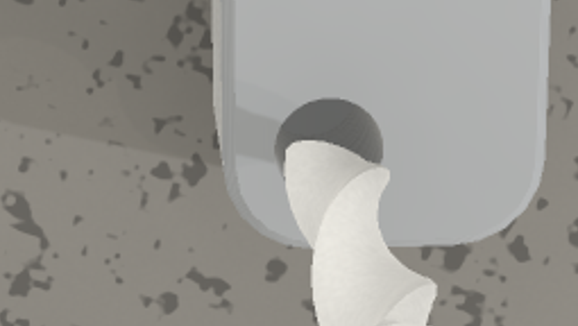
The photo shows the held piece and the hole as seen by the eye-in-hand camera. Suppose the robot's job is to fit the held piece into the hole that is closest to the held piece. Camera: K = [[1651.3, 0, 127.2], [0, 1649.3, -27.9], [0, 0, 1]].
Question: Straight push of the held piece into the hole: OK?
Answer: Yes. It's lined up and straight, so push it straight in.
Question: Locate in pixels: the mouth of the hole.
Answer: (328, 149)
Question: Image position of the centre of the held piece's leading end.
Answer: (332, 166)
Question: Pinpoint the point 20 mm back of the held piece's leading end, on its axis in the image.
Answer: (352, 229)
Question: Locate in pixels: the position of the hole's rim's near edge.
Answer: (312, 101)
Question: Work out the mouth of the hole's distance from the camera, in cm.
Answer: 21.8 cm
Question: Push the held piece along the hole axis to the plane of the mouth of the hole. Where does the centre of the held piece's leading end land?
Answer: (327, 152)
